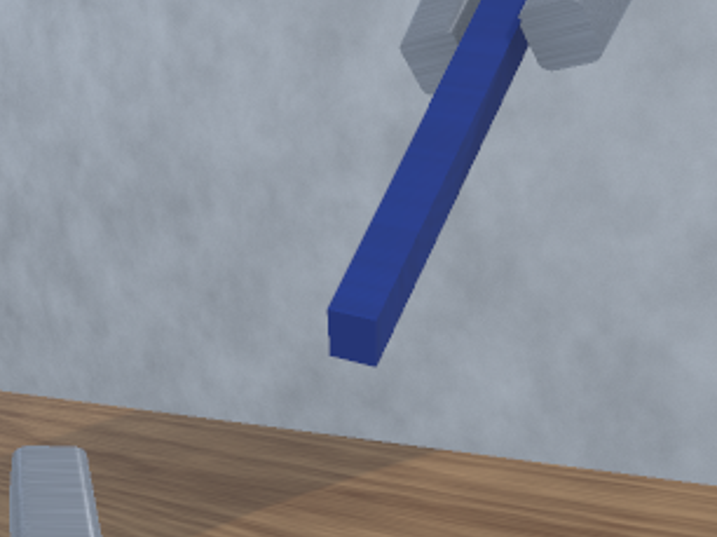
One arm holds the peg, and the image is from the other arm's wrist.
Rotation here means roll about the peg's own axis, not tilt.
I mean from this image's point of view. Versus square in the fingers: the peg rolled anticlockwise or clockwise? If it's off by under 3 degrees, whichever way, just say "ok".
clockwise
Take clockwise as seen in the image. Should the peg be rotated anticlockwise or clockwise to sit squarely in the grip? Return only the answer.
anticlockwise
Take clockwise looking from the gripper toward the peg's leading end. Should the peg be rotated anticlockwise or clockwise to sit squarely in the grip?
clockwise
